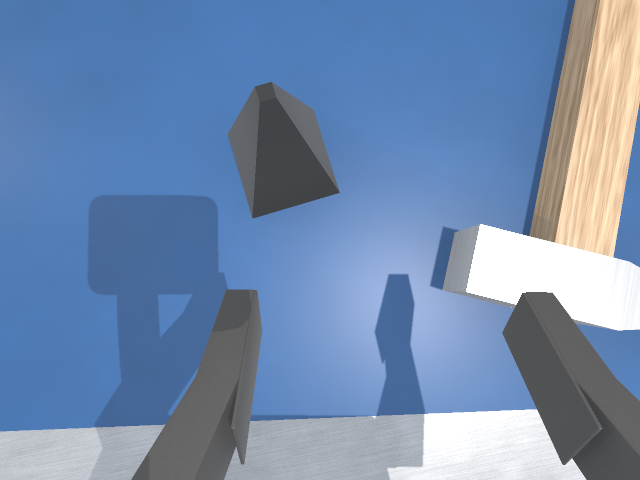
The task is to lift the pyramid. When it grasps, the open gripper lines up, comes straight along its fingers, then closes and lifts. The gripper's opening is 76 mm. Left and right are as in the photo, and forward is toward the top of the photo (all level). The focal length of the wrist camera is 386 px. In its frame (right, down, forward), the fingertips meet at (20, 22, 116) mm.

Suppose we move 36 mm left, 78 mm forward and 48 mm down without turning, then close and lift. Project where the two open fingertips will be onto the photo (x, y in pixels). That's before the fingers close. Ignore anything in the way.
(196, 123) and (367, 126)

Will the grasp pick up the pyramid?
Yes

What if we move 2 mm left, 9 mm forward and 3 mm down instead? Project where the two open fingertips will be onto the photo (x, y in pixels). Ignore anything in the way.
(254, 279) and (499, 281)

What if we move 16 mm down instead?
(266, 307) and (487, 309)
